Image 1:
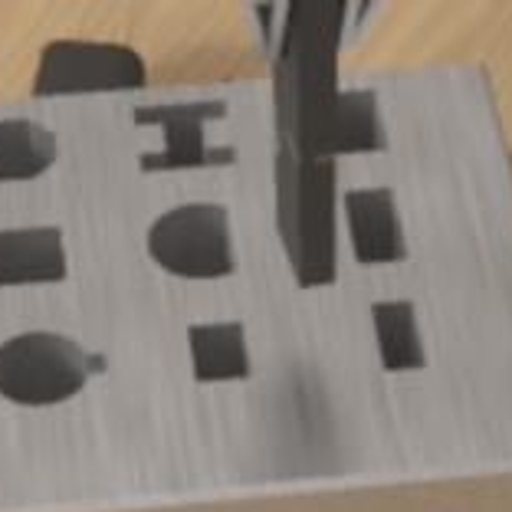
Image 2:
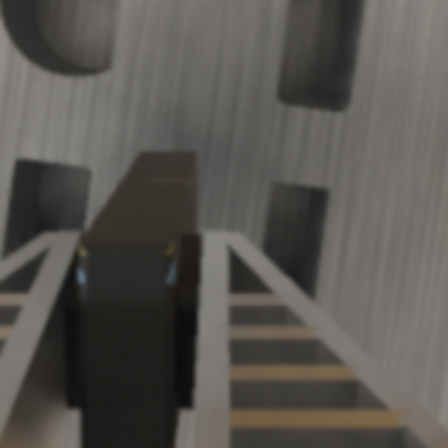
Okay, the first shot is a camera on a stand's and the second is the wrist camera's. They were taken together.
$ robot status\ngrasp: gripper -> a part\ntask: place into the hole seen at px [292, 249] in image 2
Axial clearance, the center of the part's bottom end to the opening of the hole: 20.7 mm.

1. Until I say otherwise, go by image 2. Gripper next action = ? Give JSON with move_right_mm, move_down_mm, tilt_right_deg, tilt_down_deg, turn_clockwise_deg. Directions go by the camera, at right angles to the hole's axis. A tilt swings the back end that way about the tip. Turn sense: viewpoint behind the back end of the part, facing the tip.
{"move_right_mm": 18.2, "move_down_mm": 7.4, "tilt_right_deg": 0, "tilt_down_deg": 0, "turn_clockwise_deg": 8}

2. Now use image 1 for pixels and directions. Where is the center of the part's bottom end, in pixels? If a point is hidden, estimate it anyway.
(306, 256)

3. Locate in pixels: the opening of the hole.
(398, 335)

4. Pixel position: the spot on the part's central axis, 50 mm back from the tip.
(304, 72)

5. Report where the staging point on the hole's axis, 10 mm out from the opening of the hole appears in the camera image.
(399, 301)

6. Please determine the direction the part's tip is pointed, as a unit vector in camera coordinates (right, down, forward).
[-0.04, 0.58, 0.81]

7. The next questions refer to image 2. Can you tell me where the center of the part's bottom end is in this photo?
(168, 219)

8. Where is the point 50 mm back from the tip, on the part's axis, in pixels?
(148, 283)

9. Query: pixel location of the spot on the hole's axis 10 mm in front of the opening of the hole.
(295, 260)

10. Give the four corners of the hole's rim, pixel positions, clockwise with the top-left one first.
(272, 180), (330, 188), (312, 318), (254, 310)

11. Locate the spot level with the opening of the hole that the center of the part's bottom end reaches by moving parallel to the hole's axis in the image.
(174, 201)

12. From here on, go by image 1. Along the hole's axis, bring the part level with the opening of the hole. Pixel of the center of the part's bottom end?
(306, 327)
